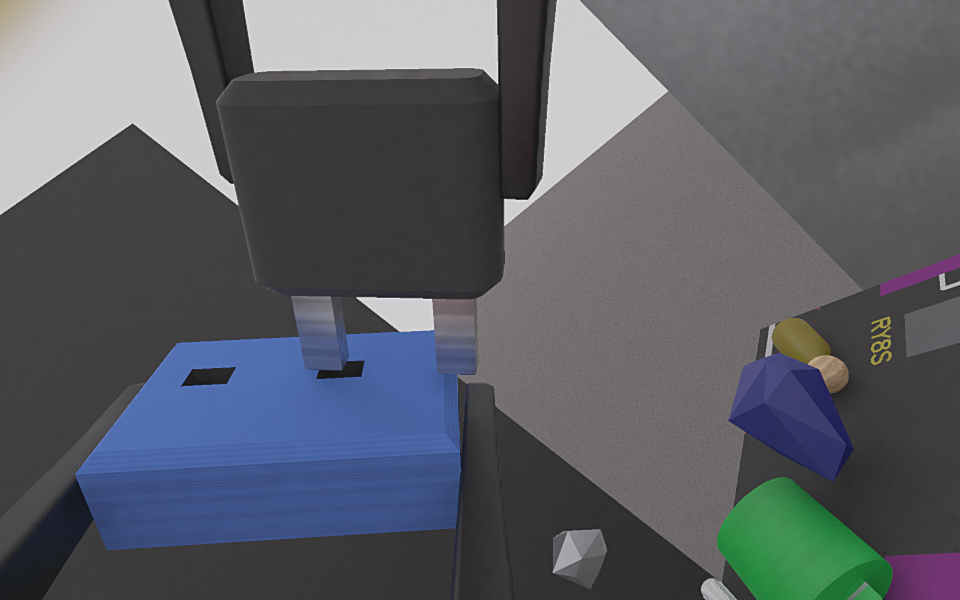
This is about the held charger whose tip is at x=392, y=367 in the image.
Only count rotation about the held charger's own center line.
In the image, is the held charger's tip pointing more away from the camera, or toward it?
away

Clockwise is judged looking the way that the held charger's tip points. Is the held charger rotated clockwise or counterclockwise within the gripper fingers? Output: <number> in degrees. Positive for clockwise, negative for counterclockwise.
-9

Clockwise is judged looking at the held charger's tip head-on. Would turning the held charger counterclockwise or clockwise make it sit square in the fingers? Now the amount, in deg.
counterclockwise, 9 deg

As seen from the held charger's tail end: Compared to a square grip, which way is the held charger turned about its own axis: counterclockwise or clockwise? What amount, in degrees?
counterclockwise, 9 deg
